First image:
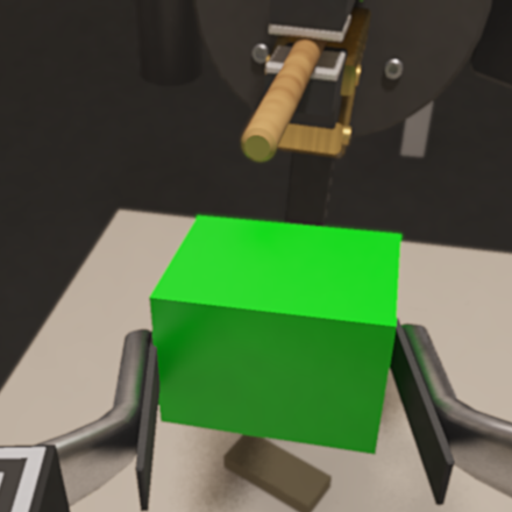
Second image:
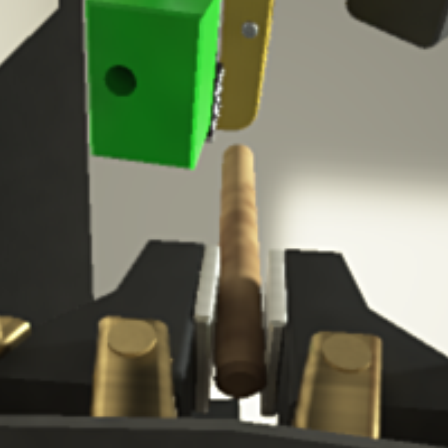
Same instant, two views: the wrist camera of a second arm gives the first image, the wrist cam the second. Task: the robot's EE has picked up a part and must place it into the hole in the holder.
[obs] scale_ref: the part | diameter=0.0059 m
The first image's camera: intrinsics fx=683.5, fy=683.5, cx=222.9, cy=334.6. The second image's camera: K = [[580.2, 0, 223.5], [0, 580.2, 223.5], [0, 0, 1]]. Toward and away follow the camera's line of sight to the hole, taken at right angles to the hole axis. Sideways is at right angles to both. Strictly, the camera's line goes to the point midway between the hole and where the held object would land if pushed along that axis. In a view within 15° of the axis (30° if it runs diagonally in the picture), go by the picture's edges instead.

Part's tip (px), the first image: (257, 147)
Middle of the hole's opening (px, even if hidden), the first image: (302, 306)
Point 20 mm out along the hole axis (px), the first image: (316, 251)
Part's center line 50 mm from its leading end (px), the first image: (310, 44)
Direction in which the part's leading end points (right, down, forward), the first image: [-0.26, 0.64, -0.72]
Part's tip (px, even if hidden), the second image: (237, 156)
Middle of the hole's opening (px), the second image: (120, 81)
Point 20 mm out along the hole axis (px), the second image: (89, 119)
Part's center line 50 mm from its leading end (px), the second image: (239, 324)
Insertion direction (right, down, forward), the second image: [0.11, -0.54, 0.84]
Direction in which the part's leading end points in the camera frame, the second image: [0.02, -0.52, 0.86]
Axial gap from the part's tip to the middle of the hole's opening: 7 mm
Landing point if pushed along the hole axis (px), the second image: (240, 142)
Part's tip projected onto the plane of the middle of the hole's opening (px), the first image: (249, 162)

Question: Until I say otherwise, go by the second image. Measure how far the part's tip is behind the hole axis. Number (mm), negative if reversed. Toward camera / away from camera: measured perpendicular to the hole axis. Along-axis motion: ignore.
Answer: 0

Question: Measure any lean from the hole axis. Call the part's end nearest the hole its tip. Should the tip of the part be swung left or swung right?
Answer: It should be swung right.

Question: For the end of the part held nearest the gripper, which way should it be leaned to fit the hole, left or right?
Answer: left

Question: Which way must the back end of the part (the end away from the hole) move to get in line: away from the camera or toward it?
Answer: Away from the camera

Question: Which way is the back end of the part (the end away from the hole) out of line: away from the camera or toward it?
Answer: Toward it
